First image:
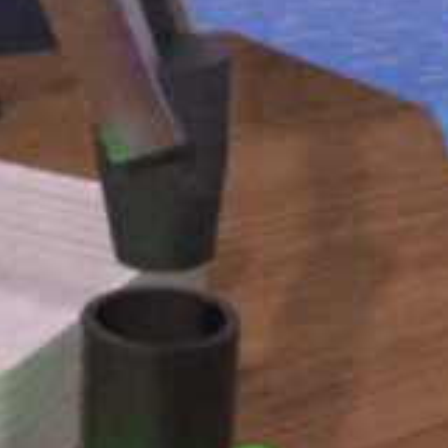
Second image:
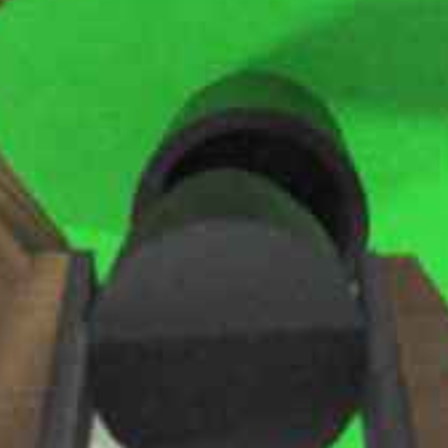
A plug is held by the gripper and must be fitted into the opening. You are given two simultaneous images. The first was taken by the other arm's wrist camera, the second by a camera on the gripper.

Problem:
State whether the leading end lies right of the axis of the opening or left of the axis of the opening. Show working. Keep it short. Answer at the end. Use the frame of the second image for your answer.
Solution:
Leading end at (226, 247), opening at (249, 228)
Gap along the axis ≈ 11.4 mm
Pushed straight in, it lands at (229, 228)
Its miss has a component of 19.8 px left
Scale that way ≈ 8.33 px/mm
Offset = 19.8 / 8.33 = 2.4 mm
So: left

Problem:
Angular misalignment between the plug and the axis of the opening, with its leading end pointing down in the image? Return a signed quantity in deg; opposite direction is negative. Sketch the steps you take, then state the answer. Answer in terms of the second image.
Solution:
Leading end at (226, 247)
30 mm back along its center line: (226, 332)
If it were straight, that would be at (216, 313)
The difference has a component of 19.1 px down in the image
At about 10.63 px/mm, that's 19.1 / 10.63 = 1.8 mm
Its tail end leans asin(1.8 / 30) = 3° that way, so its leading end points up in the image
So: -3

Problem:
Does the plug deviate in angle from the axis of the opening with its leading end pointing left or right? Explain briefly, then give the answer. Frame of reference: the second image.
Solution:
Leading end at (226, 247)
30 mm back along its center line: (226, 332)
If it were straight, that would be at (216, 313)
The difference has a component of 10.0 px right
At about 10.9 px/mm, that's 10.0 / 10.9 = 0.9 mm
Its tail end leans asin(0.9 / 30) = 2° that way, so its leading end points left
So: left

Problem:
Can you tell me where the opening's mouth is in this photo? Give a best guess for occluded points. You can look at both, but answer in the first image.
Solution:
(160, 316)

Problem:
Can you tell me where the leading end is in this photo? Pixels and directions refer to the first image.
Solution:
(164, 253)

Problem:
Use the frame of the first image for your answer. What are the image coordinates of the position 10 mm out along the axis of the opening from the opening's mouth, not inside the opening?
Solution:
(162, 265)

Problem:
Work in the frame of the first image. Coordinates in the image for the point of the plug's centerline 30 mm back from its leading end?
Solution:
(160, 94)

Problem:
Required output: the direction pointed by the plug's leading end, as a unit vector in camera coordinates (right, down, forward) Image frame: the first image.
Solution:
[0.00, 0.98, 0.20]

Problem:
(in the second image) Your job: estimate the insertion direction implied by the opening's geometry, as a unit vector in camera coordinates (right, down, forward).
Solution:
[0.03, -0.25, 0.97]

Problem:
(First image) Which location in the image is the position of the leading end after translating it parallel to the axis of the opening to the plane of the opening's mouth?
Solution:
(162, 310)
